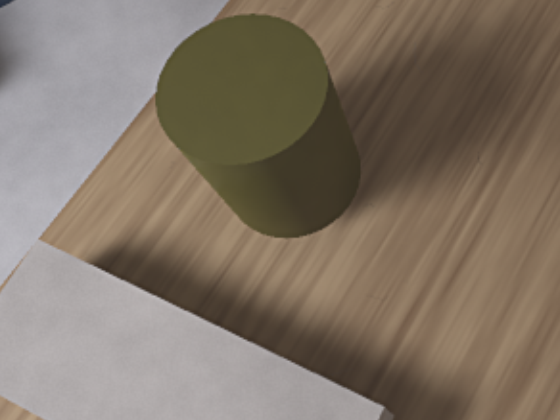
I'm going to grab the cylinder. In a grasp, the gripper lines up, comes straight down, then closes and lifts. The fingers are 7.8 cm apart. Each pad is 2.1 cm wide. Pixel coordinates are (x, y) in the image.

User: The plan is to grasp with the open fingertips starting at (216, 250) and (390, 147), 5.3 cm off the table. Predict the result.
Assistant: A finger catches its edge, and pushes it aside.
